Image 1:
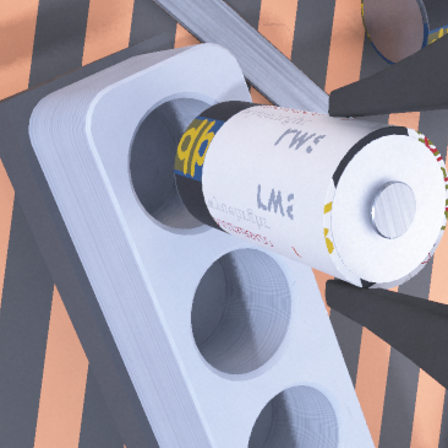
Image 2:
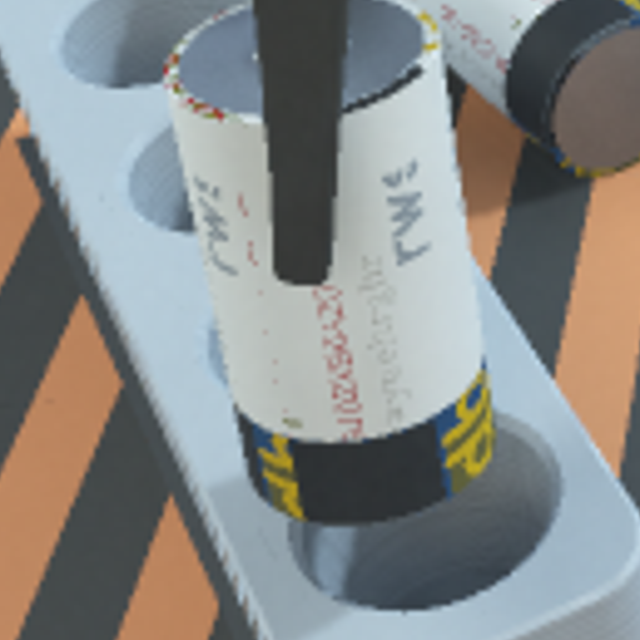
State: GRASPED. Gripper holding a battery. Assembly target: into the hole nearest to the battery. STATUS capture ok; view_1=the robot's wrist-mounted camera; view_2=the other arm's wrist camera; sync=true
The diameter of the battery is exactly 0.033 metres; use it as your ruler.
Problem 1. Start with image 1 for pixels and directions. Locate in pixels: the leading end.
[230, 164]
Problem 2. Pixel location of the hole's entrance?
[190, 163]
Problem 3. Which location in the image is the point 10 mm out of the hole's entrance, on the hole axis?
[212, 163]
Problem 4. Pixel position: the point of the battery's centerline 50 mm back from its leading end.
[355, 199]
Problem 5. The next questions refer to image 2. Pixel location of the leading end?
[372, 448]
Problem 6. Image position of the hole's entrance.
[425, 504]
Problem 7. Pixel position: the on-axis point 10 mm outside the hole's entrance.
[409, 454]
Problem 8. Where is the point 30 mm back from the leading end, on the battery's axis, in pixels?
[339, 262]
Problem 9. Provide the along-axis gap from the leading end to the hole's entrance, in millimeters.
12 mm
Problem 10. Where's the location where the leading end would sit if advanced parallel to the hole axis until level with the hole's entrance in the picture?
[391, 506]
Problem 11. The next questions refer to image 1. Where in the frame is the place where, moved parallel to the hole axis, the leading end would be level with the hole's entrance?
[205, 164]
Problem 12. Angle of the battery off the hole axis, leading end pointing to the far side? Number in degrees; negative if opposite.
4
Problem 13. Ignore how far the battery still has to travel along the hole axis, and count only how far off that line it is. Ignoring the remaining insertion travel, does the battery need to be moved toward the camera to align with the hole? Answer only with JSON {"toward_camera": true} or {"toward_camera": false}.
{"toward_camera": true}
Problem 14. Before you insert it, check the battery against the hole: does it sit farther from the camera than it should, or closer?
Farther
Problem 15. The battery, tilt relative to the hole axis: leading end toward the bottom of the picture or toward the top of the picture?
Up
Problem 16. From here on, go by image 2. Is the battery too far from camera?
Yes
